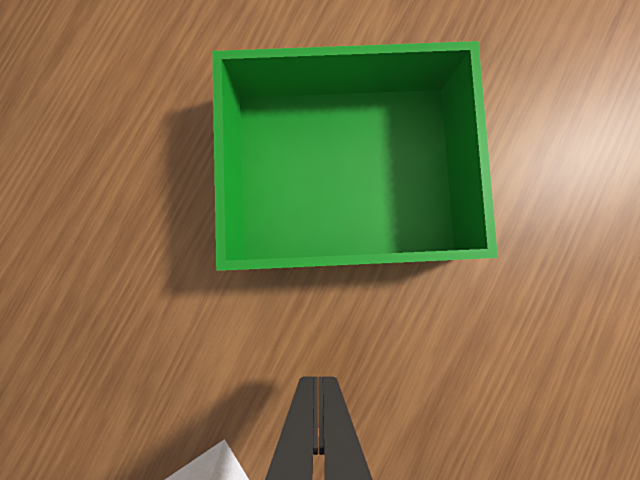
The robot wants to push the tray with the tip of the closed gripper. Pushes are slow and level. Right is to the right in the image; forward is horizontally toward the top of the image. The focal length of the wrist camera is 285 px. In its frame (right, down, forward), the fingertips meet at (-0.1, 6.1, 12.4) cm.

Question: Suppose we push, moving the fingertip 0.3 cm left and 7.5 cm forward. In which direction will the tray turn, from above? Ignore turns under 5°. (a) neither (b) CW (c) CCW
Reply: b

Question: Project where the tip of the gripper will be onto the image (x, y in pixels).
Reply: (310, 208)

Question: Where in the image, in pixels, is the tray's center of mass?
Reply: (346, 168)

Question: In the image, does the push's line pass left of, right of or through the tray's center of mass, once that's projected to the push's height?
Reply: Left of it

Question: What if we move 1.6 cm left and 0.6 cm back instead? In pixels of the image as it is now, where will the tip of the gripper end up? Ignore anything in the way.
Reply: (282, 393)

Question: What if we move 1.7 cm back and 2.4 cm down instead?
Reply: (318, 394)

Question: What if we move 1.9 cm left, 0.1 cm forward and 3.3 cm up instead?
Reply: (258, 419)

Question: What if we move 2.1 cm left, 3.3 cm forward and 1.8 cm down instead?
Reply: (277, 298)

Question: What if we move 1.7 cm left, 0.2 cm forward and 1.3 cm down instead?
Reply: (282, 364)

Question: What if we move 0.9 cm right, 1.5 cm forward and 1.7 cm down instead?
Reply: (336, 335)

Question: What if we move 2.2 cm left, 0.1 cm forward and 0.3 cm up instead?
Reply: (265, 380)

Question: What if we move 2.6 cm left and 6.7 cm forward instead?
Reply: (261, 225)
